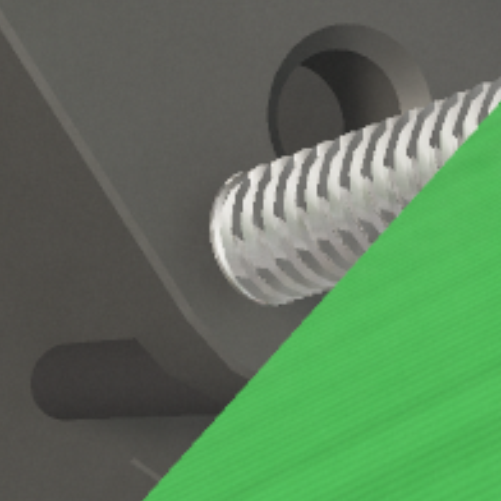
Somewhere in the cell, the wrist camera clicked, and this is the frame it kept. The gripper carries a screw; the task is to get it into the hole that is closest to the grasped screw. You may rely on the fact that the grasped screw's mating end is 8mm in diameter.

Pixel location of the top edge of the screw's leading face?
(241, 173)

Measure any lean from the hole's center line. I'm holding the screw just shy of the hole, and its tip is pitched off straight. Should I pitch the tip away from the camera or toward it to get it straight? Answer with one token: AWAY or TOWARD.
AWAY

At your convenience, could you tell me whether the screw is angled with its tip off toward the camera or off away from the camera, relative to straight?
Toward

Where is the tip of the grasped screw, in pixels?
(258, 239)

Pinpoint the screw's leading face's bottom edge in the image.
(274, 306)

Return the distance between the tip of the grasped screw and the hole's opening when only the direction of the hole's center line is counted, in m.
0.0014 m

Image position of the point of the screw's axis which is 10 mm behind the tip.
(391, 193)

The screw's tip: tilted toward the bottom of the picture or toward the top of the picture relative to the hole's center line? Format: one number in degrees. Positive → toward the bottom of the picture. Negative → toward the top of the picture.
8.2

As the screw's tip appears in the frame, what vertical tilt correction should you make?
Tip tilted up

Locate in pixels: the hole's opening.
(352, 116)

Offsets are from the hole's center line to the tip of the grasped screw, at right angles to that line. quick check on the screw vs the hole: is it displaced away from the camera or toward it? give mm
toward the camera, 7.8 mm

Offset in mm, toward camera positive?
7.8 mm

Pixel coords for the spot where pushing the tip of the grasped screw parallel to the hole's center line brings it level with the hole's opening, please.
(246, 241)
